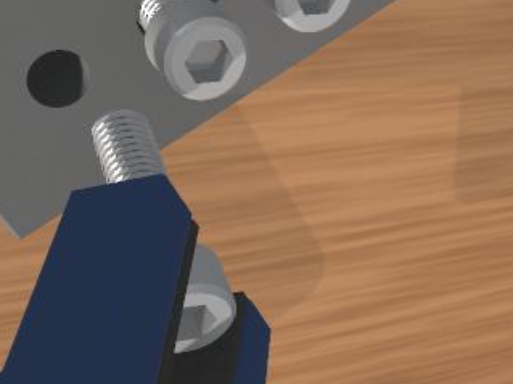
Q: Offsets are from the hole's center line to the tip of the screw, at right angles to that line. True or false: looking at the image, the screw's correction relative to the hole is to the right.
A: False
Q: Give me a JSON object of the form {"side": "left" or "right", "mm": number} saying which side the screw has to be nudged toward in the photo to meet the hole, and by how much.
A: {"side": "left", "mm": 2.1}
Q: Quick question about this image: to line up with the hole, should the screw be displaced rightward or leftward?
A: It should be displaced leftward.
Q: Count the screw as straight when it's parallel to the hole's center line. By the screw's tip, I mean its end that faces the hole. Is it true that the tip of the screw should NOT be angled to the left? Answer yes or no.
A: no
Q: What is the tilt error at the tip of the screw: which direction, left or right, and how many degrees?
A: Right, 12°
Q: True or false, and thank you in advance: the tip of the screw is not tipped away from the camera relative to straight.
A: True
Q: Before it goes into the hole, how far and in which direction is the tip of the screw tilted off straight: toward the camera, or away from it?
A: 8° toward the camera
